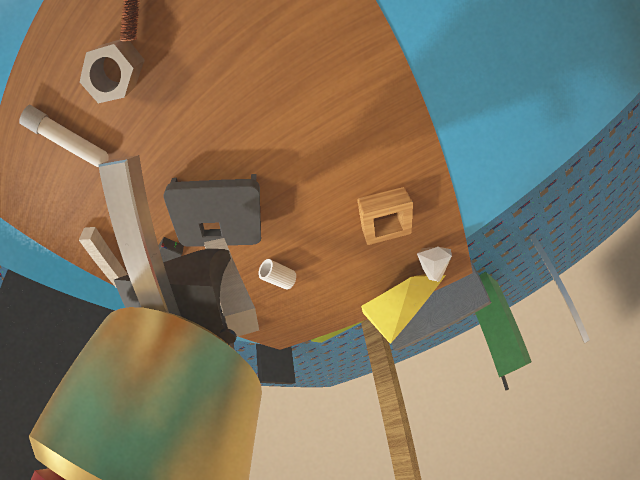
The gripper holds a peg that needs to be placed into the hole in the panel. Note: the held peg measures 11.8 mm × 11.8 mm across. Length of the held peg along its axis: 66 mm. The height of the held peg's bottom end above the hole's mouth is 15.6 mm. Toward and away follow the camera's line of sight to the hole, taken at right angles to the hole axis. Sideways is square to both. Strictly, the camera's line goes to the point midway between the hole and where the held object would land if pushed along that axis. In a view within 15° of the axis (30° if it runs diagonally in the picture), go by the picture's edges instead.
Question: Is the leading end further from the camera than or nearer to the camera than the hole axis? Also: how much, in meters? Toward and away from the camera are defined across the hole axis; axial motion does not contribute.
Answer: Nearer, 0.002 m
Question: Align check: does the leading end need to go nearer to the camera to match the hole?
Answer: No
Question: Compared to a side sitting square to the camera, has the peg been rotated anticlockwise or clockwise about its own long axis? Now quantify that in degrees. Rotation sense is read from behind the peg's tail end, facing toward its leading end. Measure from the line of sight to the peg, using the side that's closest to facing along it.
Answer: Clockwise, 6 degrees
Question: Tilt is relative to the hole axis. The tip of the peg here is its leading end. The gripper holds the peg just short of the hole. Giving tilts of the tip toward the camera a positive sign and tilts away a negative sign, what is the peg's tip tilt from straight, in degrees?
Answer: -28°
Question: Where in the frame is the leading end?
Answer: (215, 249)
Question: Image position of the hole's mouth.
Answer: (210, 230)
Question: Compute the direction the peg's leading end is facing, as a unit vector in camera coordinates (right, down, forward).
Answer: [-0.46, -0.40, 0.79]
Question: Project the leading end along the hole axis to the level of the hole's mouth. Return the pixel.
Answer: (218, 228)
